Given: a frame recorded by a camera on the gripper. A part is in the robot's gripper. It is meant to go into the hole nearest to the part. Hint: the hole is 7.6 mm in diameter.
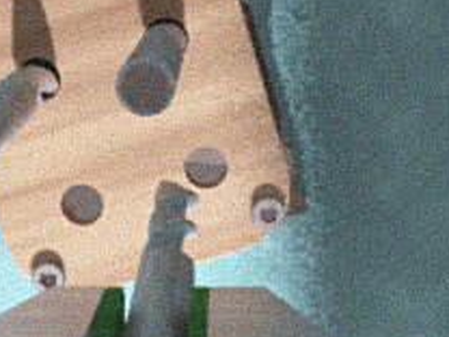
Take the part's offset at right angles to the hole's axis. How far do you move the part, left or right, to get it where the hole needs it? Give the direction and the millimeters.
4.4 mm right

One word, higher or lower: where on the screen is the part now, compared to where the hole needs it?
lower
